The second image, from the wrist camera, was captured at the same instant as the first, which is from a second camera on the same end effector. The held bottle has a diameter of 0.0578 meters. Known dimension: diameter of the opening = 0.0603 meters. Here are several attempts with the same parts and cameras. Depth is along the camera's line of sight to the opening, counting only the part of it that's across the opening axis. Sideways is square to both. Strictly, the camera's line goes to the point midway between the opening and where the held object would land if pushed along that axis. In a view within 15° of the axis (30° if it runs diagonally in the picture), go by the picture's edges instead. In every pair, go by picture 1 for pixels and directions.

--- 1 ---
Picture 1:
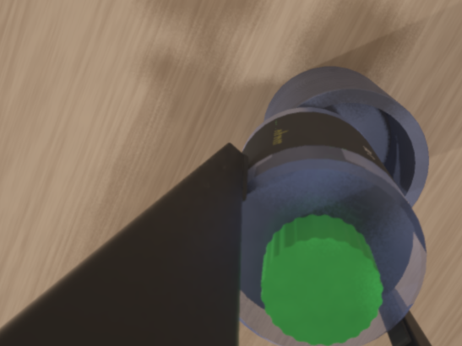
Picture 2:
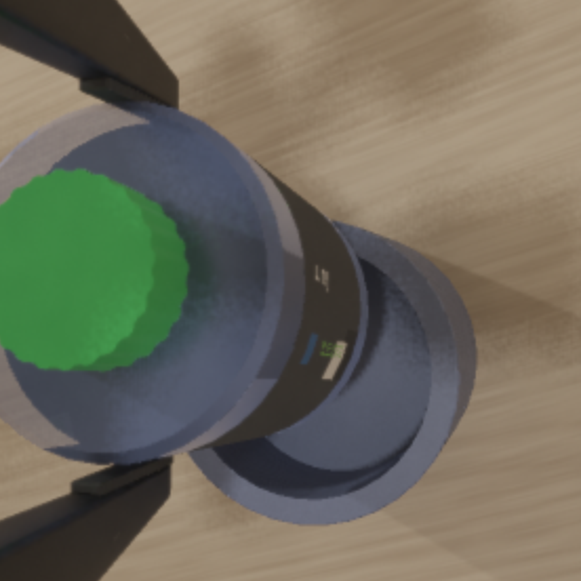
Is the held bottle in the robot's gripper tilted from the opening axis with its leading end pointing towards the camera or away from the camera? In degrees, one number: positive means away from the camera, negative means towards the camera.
5
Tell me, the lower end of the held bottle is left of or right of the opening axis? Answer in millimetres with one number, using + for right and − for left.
-16.9
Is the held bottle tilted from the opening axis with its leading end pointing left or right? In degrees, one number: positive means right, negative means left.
2

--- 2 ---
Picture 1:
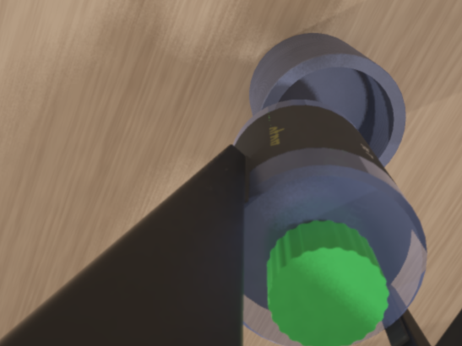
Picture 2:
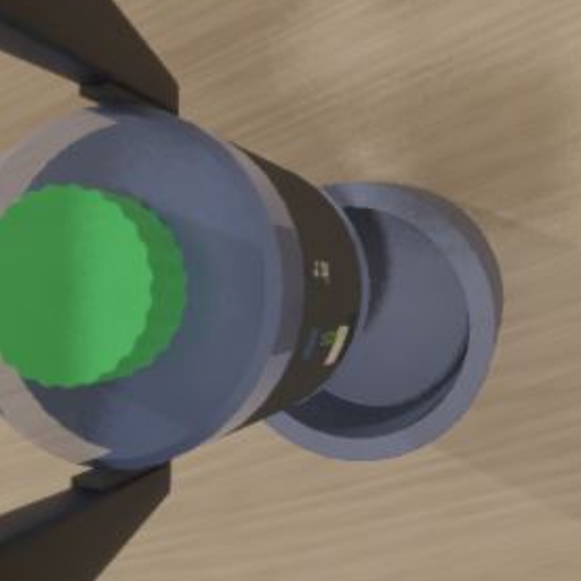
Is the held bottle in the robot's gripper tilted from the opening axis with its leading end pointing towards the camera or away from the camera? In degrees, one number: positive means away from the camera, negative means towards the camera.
6
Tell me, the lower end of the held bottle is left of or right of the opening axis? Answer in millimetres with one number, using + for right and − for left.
-21.5
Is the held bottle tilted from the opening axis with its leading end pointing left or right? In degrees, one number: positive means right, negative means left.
3

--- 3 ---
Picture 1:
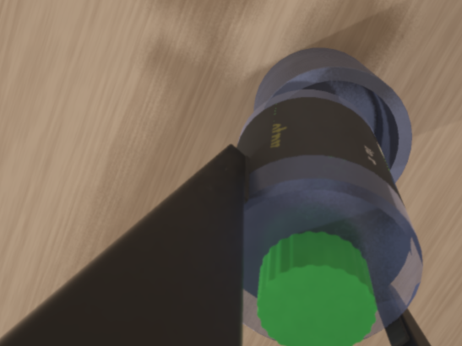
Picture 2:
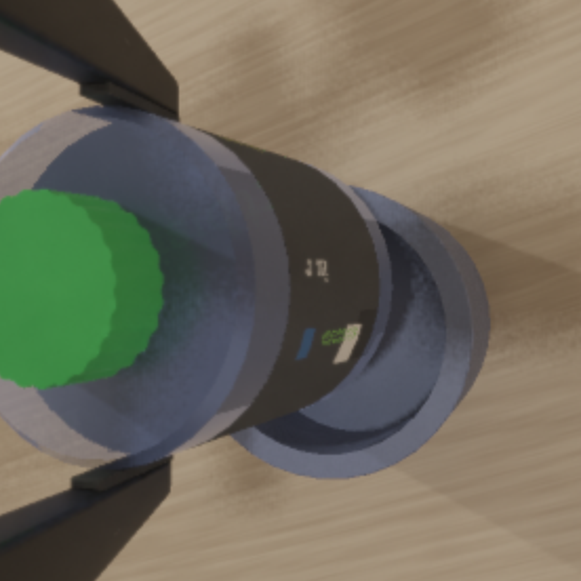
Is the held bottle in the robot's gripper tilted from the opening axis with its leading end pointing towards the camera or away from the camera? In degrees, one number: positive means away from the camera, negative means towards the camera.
-3
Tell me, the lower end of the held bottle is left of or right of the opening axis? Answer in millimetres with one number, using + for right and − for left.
-11.9
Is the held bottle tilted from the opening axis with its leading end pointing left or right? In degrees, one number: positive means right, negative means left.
6

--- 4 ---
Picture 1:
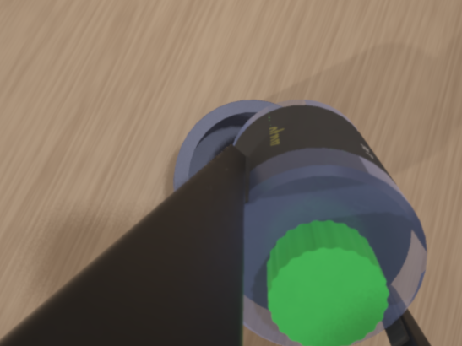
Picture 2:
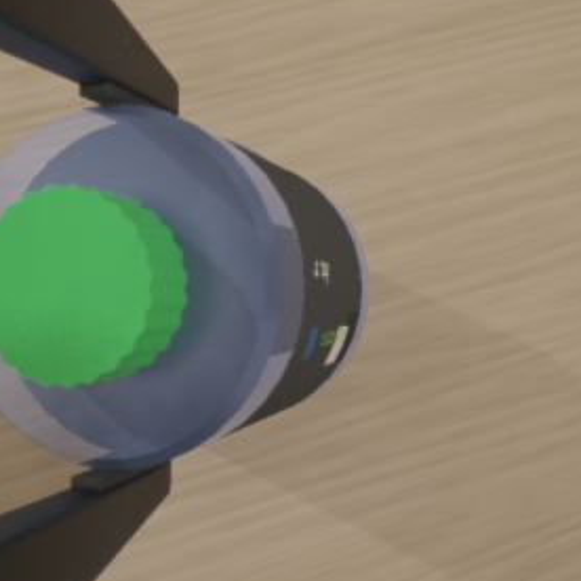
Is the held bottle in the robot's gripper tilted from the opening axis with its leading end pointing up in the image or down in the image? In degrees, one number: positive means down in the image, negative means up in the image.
-28
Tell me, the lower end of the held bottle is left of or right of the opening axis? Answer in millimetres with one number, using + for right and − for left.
14.8
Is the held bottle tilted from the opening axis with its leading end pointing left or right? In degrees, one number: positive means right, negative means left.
10
